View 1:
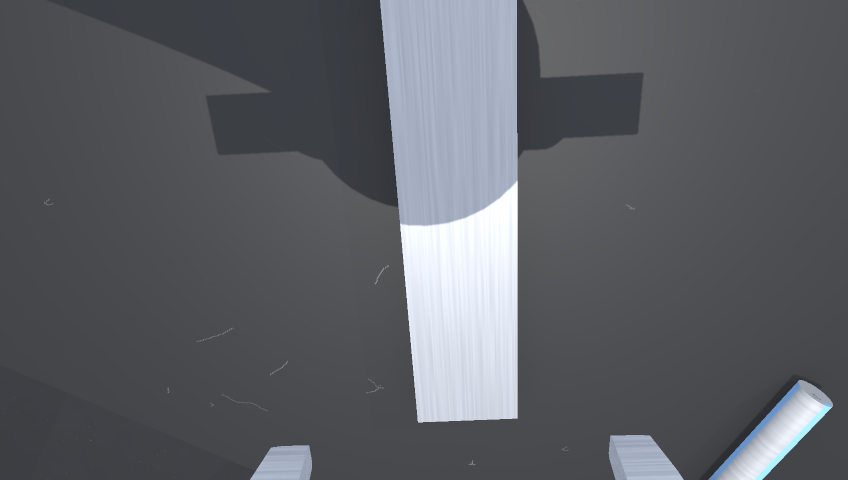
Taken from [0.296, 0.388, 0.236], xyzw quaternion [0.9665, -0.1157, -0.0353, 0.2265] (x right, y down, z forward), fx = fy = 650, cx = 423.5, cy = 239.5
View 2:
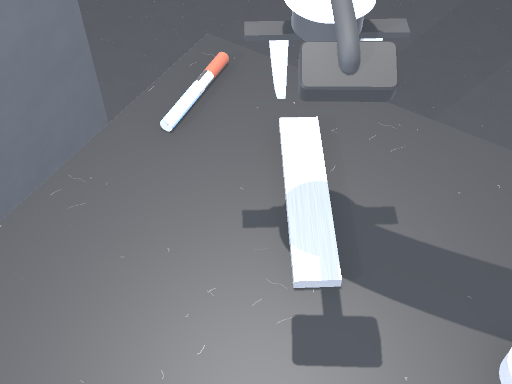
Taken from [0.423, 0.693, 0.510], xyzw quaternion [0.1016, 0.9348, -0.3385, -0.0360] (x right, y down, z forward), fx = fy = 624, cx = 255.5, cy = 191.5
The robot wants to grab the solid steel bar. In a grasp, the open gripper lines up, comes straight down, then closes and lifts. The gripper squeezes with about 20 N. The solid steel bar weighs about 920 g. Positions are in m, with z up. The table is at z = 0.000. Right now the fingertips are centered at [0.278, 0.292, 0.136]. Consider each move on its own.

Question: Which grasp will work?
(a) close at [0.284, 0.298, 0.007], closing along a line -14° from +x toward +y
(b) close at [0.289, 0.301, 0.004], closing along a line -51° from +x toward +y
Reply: (a)

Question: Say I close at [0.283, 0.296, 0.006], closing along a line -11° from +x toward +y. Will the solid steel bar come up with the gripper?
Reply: Yes

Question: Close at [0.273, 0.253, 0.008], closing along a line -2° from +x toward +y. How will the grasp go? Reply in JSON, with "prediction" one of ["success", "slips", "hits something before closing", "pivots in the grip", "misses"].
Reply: {"prediction": "pivots in the grip"}

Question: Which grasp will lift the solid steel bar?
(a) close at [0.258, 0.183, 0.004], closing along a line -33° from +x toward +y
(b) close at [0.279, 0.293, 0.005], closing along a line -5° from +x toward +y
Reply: (b)

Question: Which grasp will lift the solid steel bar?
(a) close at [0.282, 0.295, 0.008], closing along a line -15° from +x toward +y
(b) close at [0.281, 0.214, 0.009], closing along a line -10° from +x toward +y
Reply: (a)

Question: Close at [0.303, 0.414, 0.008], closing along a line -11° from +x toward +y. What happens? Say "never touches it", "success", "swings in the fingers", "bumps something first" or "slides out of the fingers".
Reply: never touches it

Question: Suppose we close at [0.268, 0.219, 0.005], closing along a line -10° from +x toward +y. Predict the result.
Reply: It swings in the fingers, since they grip too far from its center of mass.

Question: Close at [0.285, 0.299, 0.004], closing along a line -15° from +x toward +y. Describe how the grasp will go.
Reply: It's held firmly, and lifts cleanly.

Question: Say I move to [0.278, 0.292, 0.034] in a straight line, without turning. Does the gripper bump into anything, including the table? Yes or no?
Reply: No

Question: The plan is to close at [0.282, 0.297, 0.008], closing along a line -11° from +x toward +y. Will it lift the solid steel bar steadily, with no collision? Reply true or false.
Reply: true
